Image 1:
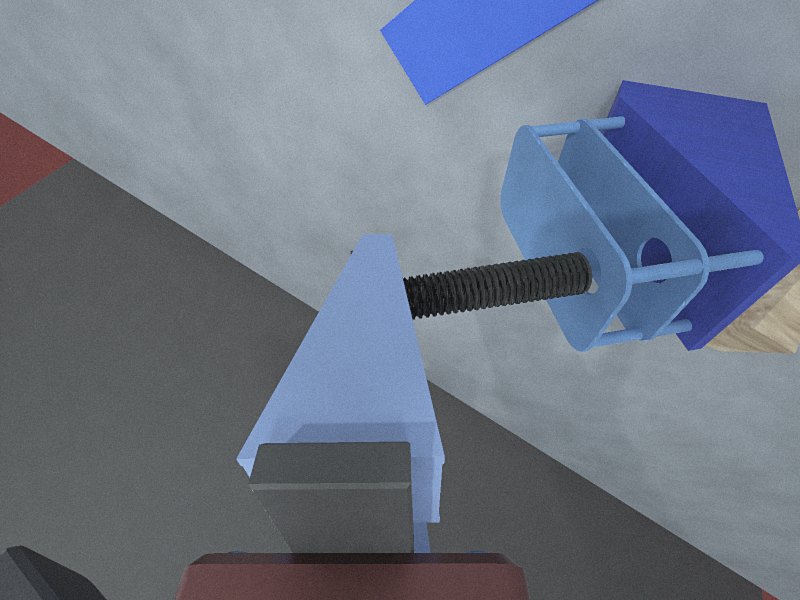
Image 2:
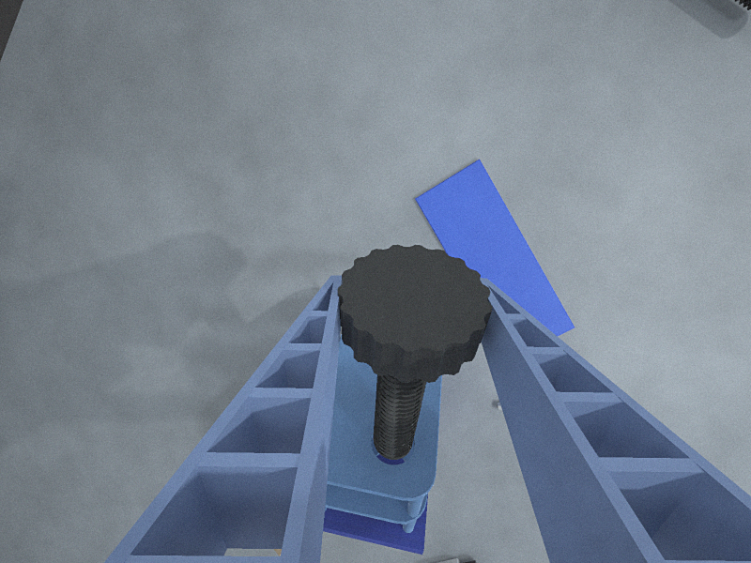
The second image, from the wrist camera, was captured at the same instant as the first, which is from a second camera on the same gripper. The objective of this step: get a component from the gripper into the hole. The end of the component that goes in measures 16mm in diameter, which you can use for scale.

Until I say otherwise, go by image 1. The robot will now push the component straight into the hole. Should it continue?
Yes. It's lined up and straight, so push it straight in.
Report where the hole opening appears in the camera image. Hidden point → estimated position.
(586, 271)
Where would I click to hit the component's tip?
(580, 272)
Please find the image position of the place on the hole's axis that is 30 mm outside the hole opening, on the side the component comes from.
(508, 282)
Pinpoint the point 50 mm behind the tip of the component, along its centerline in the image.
(448, 292)
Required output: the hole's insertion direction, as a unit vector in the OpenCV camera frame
[0.98, -0.15, 0.10]
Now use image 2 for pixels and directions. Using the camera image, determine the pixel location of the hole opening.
(392, 442)
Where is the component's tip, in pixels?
(392, 440)
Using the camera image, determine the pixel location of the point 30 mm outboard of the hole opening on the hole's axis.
(398, 403)
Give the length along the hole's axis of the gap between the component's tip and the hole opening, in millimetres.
2.4 mm
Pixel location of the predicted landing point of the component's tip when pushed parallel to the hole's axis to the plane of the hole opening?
(392, 443)
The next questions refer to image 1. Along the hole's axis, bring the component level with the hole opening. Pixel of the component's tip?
(586, 272)
